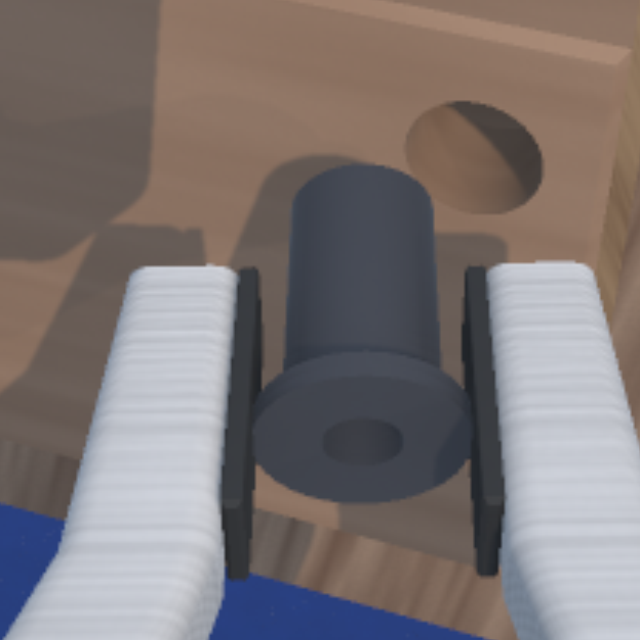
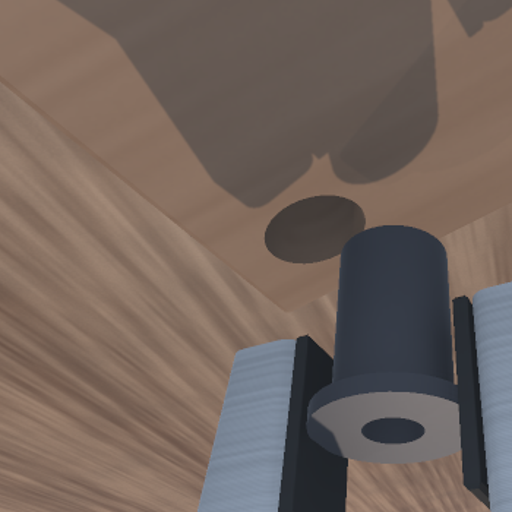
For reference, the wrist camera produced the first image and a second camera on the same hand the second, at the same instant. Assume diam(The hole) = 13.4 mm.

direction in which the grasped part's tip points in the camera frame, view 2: [0.00, -0.79, 0.62]
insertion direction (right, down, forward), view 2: [-0.29, -0.77, 0.57]
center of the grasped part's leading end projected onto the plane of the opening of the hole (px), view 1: x=388, y=142

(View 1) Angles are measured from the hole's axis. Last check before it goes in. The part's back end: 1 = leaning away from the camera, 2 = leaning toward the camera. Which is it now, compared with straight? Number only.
1

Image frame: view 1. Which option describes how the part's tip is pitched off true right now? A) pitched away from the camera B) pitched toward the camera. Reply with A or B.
B
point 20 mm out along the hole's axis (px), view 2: x=355, y=363
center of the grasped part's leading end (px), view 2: x=393, y=259
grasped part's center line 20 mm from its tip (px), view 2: x=393, y=414
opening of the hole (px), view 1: x=473, y=159
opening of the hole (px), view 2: x=315, y=231
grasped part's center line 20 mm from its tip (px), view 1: x=362, y=420
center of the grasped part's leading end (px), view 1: x=362, y=211

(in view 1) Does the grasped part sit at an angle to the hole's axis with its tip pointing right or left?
left
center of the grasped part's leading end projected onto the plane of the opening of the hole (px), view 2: x=372, y=201
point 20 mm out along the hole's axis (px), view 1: x=428, y=318

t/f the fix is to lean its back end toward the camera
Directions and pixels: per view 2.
false

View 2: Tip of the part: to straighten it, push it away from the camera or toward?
Toward
